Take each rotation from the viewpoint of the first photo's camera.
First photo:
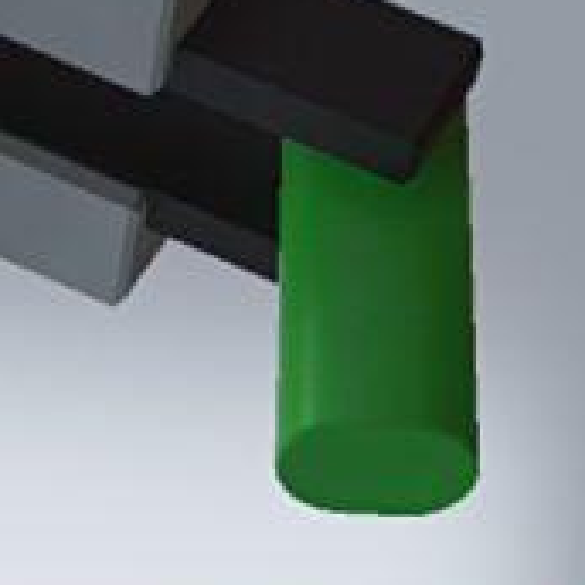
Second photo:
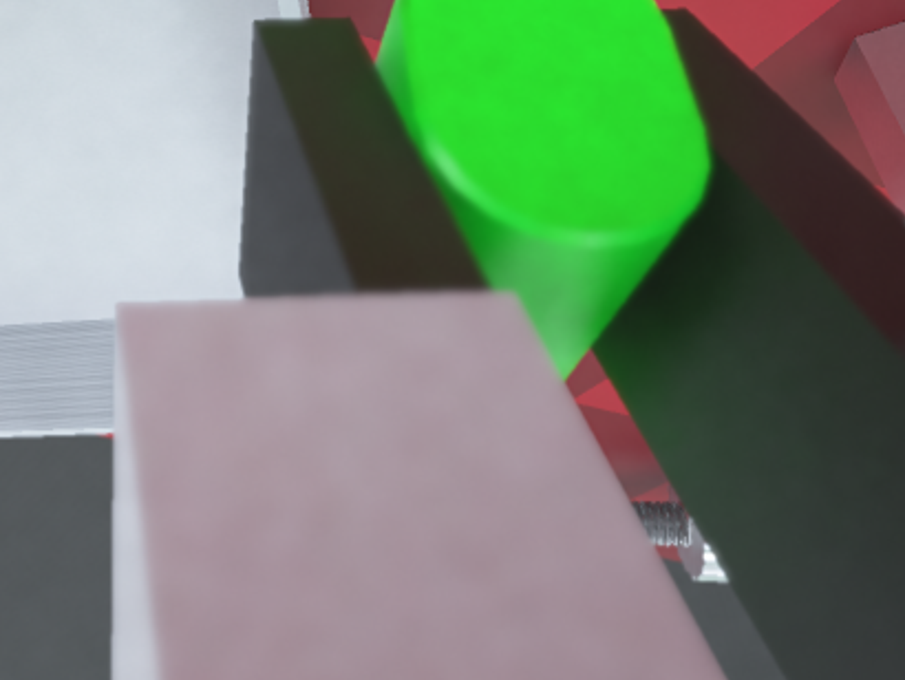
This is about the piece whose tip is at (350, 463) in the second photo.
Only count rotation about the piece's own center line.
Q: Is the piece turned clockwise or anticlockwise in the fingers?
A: anticlockwise
